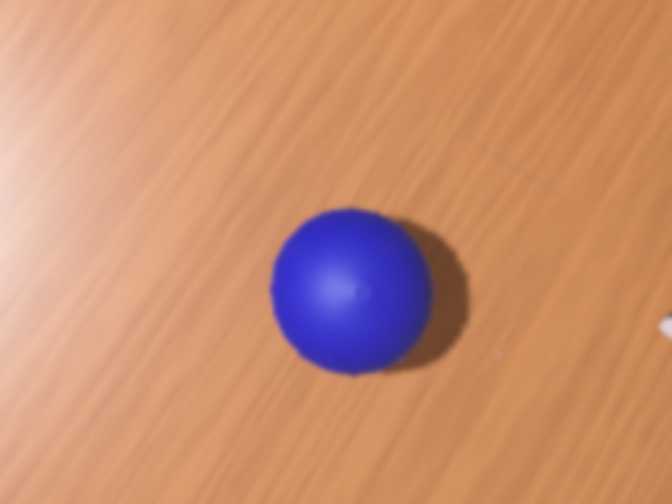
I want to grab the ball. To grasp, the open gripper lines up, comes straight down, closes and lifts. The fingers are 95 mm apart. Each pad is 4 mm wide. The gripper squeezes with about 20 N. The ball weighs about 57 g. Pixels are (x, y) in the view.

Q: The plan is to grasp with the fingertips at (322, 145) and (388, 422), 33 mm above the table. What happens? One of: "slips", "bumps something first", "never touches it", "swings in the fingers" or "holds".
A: holds
